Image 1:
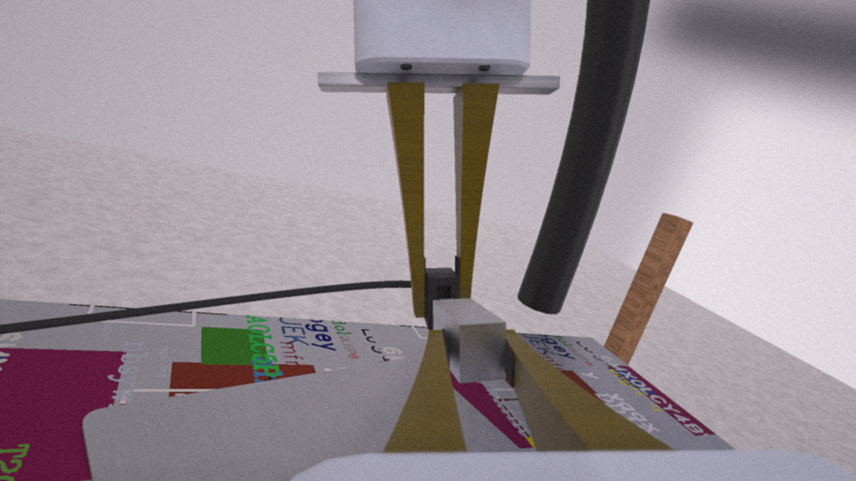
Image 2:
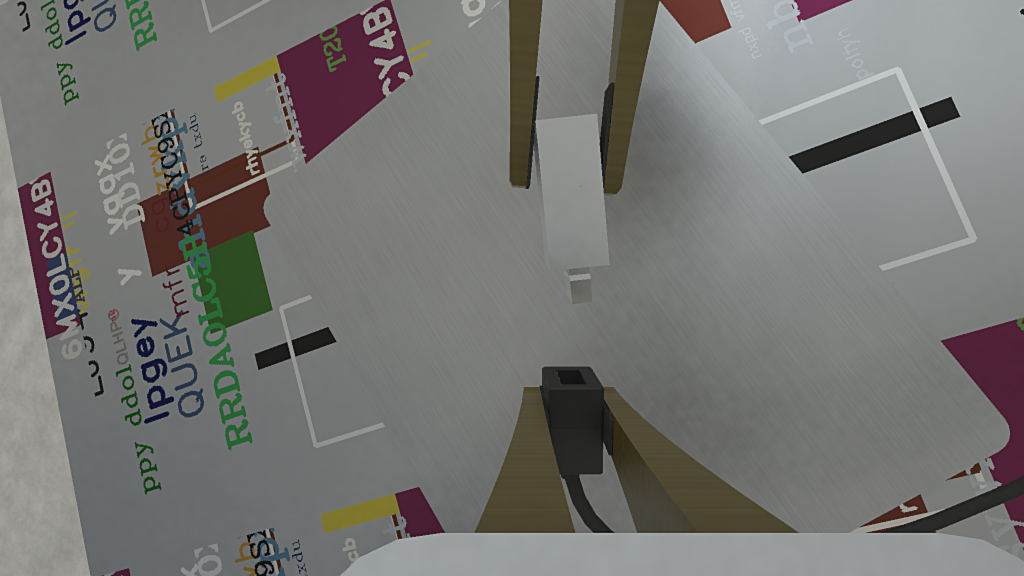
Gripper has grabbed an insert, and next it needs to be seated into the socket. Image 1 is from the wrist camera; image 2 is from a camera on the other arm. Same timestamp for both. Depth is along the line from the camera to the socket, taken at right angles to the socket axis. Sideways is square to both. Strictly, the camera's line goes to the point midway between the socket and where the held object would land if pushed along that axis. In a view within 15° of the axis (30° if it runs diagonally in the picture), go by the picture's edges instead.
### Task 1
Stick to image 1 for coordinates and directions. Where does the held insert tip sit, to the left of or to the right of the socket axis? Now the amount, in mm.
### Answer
1.5 mm left
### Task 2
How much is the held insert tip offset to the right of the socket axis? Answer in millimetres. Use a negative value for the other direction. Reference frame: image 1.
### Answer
-1.5
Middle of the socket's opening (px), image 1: (443, 303)
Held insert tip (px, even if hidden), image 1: (446, 317)
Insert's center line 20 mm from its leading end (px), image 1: (459, 329)
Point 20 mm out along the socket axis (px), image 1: (449, 316)
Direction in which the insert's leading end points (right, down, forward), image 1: [-0.20, -0.09, 0.98]
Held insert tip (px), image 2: (578, 298)
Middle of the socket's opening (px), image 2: (571, 376)
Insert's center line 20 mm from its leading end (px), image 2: (572, 228)
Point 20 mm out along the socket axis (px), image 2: (571, 307)
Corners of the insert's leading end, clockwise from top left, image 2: (566, 295), (584, 293), (591, 302), (572, 304)
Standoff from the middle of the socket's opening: 22.6 mm
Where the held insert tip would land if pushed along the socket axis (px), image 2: (577, 376)
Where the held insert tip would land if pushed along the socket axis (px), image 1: (439, 303)
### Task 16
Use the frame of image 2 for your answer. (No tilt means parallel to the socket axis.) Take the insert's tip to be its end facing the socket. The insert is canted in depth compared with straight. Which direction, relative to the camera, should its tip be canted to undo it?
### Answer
Toward the camera
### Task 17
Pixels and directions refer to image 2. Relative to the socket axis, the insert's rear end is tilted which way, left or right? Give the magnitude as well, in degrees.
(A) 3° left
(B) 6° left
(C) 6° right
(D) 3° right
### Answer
B
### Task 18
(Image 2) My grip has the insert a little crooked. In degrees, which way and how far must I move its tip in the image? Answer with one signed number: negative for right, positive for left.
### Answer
6°
